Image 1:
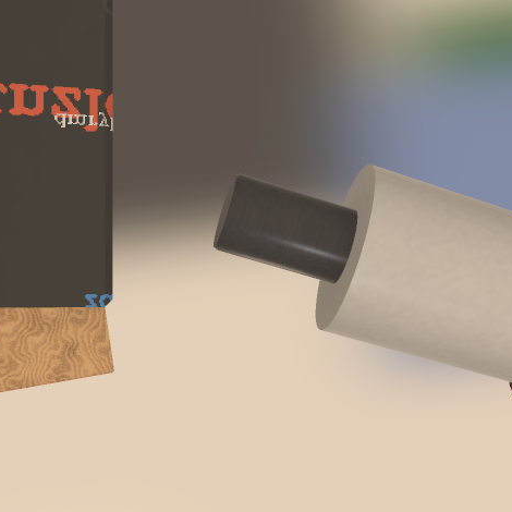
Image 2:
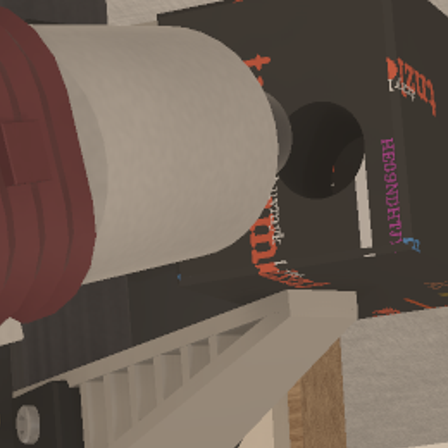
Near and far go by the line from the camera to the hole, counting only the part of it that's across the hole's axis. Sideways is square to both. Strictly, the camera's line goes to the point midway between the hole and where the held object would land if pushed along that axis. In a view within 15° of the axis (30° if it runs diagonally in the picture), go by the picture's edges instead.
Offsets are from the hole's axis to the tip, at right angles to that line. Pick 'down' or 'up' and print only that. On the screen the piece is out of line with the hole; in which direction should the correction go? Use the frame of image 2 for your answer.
up
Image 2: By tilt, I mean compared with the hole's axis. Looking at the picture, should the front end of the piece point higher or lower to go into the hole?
lower
